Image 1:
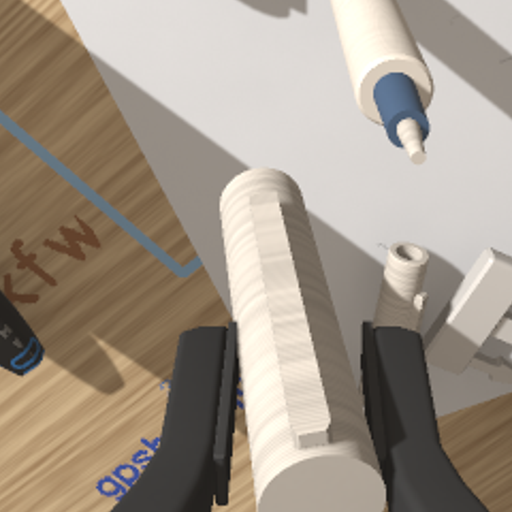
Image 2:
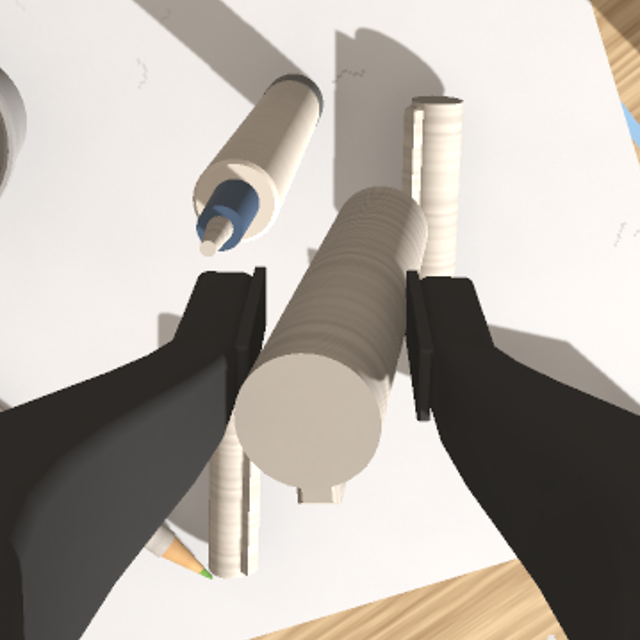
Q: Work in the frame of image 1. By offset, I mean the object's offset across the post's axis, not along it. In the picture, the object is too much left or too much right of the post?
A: Too much left
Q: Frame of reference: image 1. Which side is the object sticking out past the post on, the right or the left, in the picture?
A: left
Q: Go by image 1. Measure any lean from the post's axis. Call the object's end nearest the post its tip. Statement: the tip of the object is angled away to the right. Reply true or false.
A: false
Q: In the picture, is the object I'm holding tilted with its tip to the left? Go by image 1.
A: Yes
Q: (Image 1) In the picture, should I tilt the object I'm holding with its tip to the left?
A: No
